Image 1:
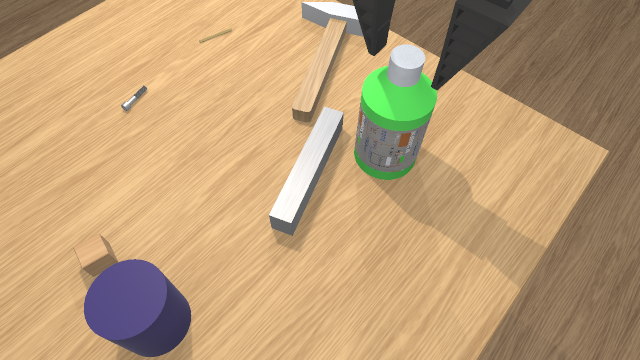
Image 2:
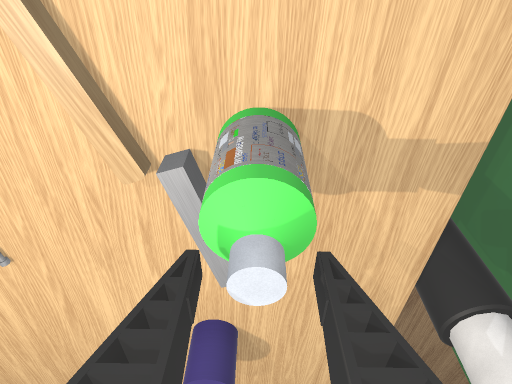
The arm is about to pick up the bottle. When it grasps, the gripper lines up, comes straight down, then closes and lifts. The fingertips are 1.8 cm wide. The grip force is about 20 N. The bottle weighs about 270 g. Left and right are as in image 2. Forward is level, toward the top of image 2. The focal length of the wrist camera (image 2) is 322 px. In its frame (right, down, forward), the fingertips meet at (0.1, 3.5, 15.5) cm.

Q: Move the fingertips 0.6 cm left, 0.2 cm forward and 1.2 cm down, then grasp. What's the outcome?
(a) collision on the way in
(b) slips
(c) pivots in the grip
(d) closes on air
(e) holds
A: e

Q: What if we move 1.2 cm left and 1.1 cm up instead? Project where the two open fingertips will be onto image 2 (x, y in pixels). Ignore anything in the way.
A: (171, 280) and (292, 282)

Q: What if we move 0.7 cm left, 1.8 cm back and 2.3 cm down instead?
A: (198, 253) and (294, 254)

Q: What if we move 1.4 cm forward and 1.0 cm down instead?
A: (201, 227) and (314, 228)

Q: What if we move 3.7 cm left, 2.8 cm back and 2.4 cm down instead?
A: (150, 263) and (242, 265)

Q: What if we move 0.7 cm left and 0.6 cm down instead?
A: (188, 253) and (298, 255)

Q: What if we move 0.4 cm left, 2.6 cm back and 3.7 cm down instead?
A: (208, 245) and (296, 247)

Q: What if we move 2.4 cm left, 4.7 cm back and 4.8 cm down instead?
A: (183, 256) and (262, 257)
